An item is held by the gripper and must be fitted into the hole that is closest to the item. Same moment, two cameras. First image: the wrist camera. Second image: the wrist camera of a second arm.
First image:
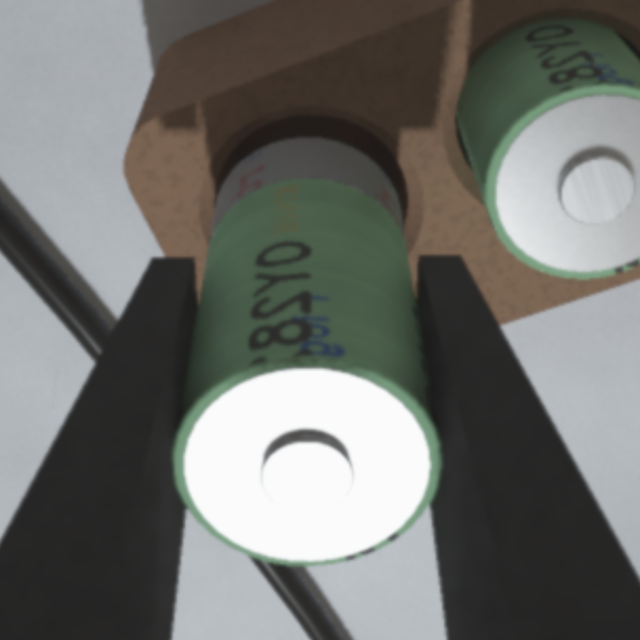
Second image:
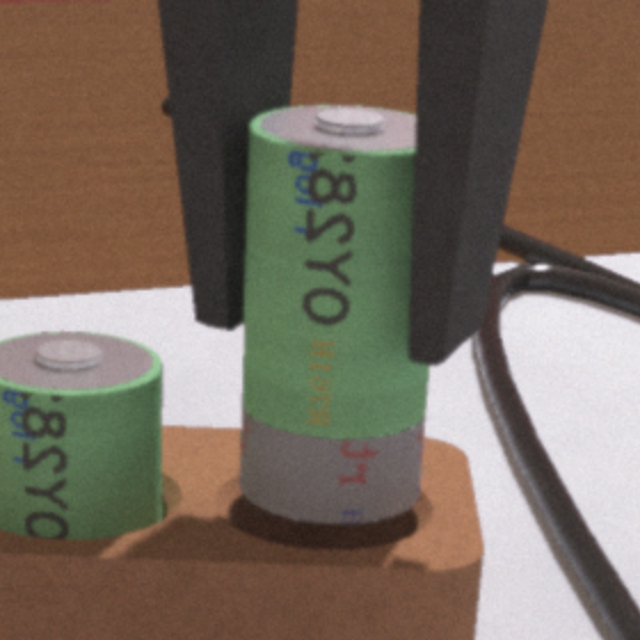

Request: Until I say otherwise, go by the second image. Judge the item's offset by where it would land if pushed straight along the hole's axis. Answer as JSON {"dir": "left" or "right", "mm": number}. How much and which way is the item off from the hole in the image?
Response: {"dir": "right", "mm": 0.7}
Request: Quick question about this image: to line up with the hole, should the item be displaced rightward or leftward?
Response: It should be displaced leftward.
